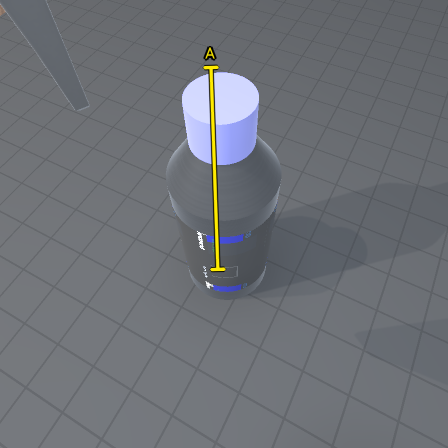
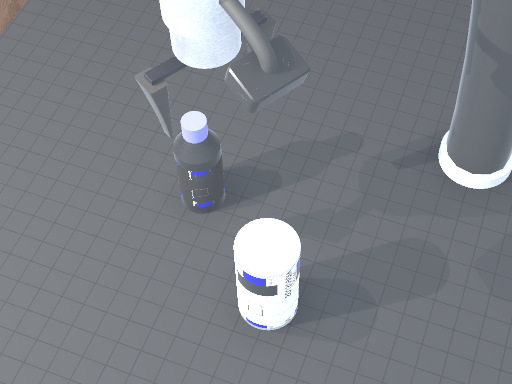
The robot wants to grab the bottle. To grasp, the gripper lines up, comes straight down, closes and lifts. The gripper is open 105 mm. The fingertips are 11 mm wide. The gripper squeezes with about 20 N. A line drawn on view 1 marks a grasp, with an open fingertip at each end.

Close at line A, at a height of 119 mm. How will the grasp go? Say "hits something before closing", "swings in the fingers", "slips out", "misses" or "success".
success
